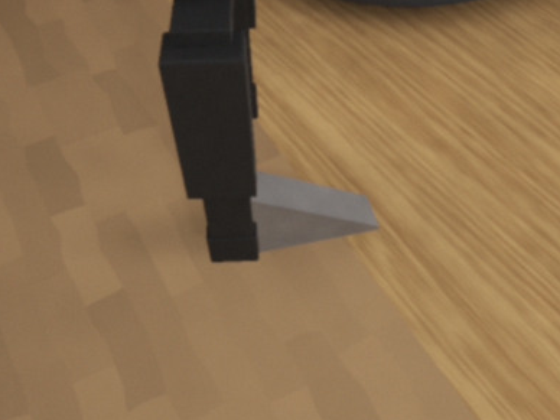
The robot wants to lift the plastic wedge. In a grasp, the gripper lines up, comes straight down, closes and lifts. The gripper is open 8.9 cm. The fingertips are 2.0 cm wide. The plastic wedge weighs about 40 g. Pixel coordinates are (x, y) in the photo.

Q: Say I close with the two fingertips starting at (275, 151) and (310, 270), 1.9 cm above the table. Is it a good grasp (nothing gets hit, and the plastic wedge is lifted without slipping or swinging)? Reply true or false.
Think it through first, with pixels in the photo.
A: Way in: clear.
The fingers overlap it by 1.8 cm from their tips.
Width at the pads: 2.3 cm
Once gripped, the pads press on it head-on.
Weight: about 40 g
Center of mass: (291, 211), 0.1 cm horizontally from the middle of where it's gripped
The pads can hold that.
Answer: true
